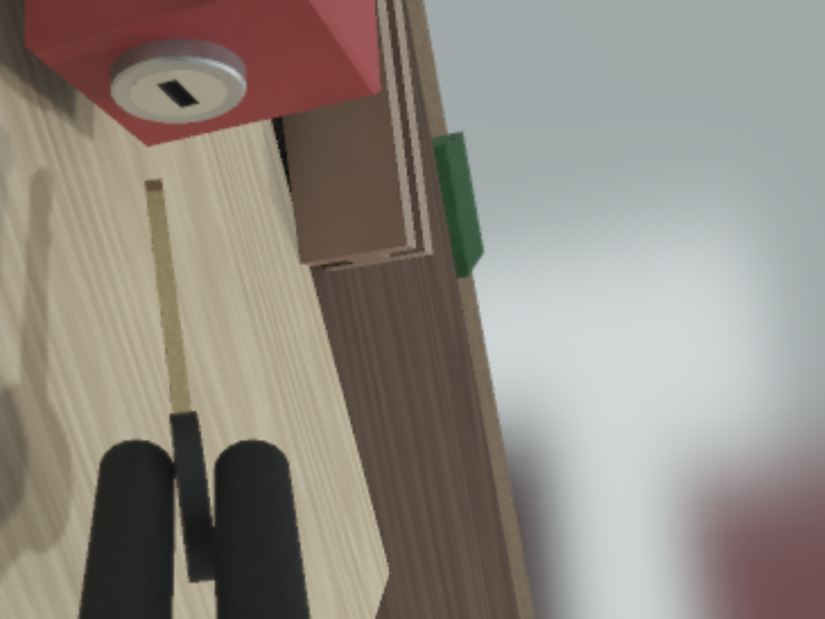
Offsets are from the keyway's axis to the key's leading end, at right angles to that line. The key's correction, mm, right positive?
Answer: 4 mm
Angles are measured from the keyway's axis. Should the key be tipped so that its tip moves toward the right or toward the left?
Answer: Its tip should move toward the right.
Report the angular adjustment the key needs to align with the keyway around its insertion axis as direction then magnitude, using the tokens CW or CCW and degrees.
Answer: CCW 26
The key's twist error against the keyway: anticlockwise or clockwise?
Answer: The twist error is clockwise.
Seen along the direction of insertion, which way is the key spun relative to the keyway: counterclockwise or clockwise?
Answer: It's spun clockwise.
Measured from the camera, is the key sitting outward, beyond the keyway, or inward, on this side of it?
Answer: Outward
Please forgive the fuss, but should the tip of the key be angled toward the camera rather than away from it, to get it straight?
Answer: Yes
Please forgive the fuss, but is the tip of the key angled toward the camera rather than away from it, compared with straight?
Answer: No
